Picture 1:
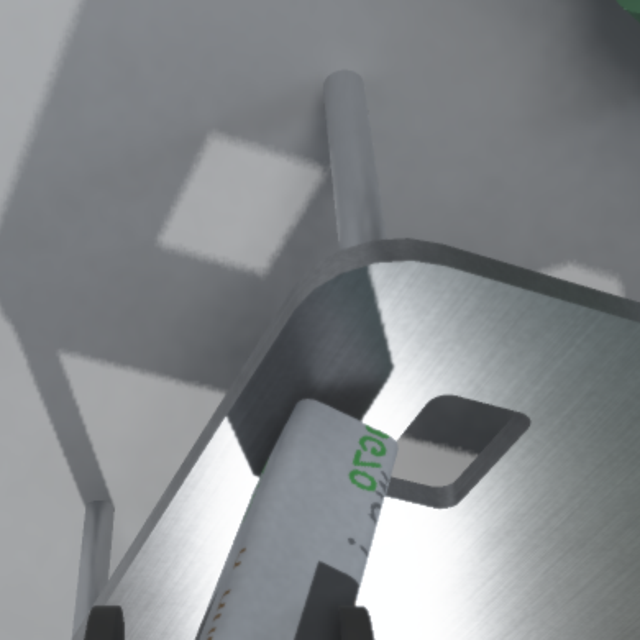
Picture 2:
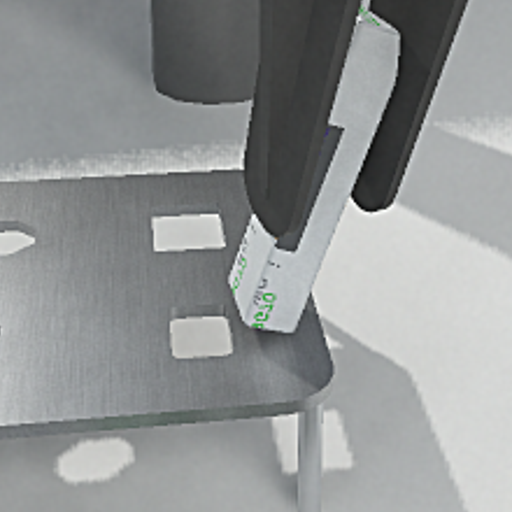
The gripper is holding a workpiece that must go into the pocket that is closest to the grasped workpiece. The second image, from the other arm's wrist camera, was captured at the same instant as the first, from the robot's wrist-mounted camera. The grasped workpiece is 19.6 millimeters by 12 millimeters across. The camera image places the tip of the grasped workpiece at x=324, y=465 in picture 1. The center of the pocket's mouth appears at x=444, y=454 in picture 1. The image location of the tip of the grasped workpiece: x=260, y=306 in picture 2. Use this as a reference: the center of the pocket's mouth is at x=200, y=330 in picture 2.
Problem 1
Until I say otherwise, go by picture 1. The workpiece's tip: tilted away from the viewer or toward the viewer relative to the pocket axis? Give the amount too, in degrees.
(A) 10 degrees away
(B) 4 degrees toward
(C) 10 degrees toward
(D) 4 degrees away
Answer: A

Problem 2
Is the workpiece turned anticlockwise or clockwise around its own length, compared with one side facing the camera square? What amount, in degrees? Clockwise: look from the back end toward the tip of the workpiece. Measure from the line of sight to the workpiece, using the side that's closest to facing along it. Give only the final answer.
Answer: 7 degrees clockwise

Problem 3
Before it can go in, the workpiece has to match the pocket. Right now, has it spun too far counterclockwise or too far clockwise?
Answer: counterclockwise

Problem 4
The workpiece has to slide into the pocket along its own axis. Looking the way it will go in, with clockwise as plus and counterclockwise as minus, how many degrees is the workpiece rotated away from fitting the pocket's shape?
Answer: -6°

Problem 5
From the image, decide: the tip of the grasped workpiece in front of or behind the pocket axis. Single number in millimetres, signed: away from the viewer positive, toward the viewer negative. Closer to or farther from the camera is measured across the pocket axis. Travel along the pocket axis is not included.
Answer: -3.1

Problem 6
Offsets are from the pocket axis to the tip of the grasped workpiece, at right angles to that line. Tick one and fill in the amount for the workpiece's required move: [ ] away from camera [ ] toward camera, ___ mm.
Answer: Away from camera, 3.1 mm

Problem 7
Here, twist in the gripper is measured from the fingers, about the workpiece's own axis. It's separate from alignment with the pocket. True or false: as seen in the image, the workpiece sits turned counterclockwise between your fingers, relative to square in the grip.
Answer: False

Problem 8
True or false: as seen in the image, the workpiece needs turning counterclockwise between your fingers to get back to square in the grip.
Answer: True

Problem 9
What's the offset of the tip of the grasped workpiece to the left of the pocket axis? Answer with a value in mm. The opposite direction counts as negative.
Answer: 13.7
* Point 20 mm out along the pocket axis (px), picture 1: x=471, y=620
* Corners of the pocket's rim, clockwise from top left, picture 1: x=437, y=390, x=538, y=417, x=450, y=512, x=355, y=490
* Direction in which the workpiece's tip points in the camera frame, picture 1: [0.31, -0.52, 0.80]
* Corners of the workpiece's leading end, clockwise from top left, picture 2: x=229, y=281, x=273, y=289, x=291, y=333, x=245, y=325
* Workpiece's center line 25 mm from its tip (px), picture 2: x=298, y=207
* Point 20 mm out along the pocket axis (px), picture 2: x=197, y=248
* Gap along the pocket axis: 2.1 mm
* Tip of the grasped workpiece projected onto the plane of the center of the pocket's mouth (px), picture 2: x=260, y=315
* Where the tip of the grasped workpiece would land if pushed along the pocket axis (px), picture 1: x=323, y=450

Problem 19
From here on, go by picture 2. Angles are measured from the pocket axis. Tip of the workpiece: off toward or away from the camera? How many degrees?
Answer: Toward, 2°

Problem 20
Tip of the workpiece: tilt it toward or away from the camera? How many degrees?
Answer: Away, 2°
